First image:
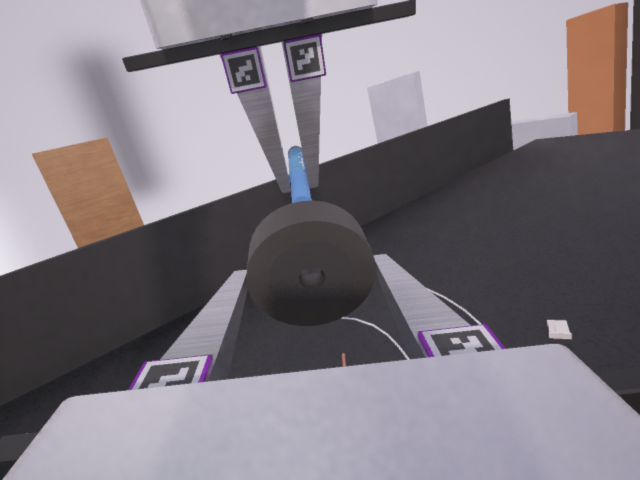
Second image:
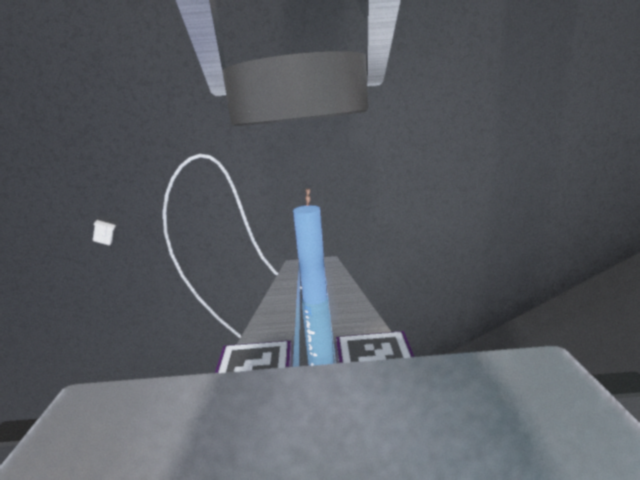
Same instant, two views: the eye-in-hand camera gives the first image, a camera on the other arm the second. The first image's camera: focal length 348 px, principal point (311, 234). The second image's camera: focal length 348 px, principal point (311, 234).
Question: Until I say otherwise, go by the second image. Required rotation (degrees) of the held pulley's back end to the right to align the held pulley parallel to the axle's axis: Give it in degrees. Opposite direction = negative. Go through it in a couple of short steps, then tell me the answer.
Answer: Leading end at (299, 118)
10 mm back along its center line: (296, 89)
If it were straight, that would be at (297, 89)
The difference has a component of 0.5 px to the left
At about 2.8 px/mm, that's 0.5 / 2.8 = 0.2 mm
Its back end leans asin(0.2 / 10) = 1° that way, so its leading end points to the right
=> +1
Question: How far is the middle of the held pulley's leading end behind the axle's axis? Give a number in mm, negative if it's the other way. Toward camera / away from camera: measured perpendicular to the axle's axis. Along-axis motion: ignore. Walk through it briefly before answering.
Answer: The second image: leading end at (299, 118), axle at (306, 209)
The first image: leading end at (308, 253), axle at (302, 205)
Let g be the gap along the axis, d the offset away from the second image's camera, and s the offset to the right in the second image
s ≈ 0.7 mm
In the second image it looks 33.4 mm out along the axis: 0.96 g + 0.29 d = 33.4
In the first image it looks 20.5 mm out along the axis: 0.42 g + 0.91 d + 0.09 s = 20.5
Solving: g = 32.5 mm, d = 7.4 mm
=> +7.4
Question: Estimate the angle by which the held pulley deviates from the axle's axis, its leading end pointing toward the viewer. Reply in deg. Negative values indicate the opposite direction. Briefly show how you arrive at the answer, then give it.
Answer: If it were straight, the held pulley would be seen about 88° from end-on
It's seen about 89° from end-on
Its back end leans 89 - 88 = 1° away from the viewer, so its leading end points toward the viewer
=> +1
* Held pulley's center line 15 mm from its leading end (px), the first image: (311, 274)
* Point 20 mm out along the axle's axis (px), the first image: (304, 223)
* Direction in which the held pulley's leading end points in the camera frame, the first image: [-0.10, -0.50, 0.86]
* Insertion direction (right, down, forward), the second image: [0.09, 0.93, 0.36]
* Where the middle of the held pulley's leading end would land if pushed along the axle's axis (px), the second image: (307, 203)
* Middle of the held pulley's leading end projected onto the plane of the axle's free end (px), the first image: (303, 218)
